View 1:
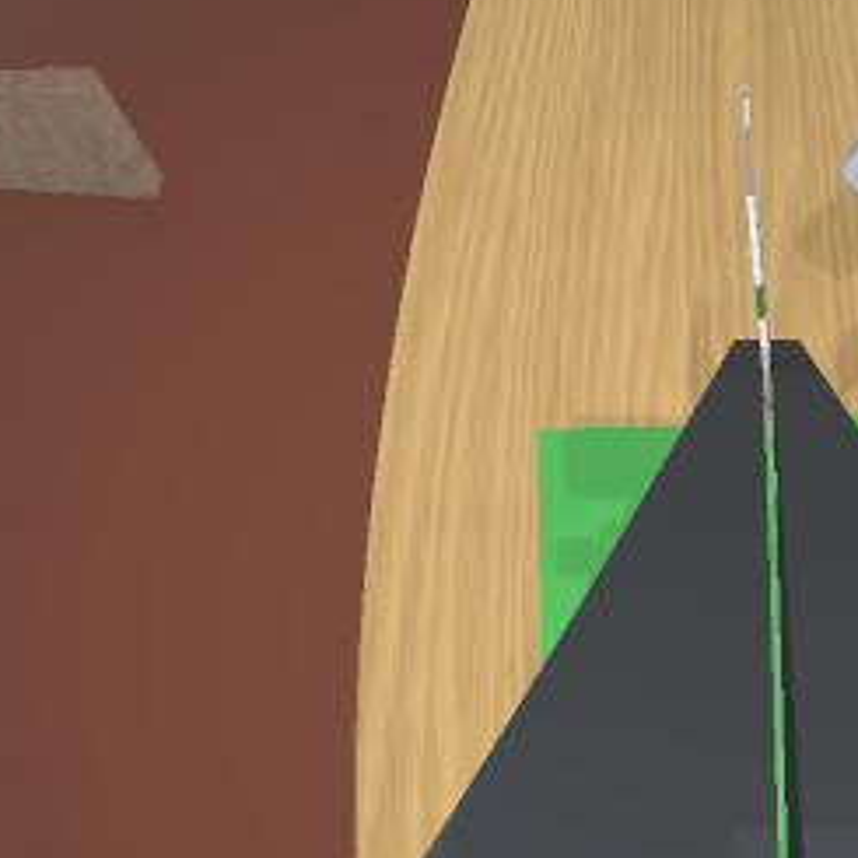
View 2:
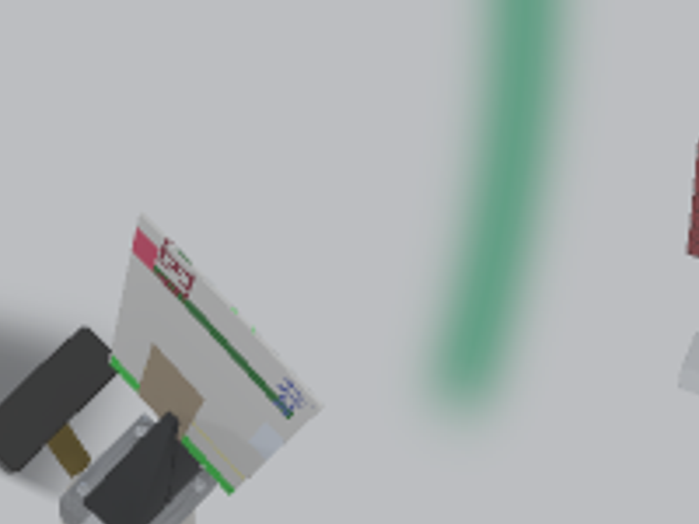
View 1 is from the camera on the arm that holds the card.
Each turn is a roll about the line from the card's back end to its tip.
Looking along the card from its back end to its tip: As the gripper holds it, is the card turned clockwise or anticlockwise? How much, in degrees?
5.0° anticlockwise
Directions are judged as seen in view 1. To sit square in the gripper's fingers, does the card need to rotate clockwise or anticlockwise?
clockwise
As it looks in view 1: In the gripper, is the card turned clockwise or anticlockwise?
anticlockwise
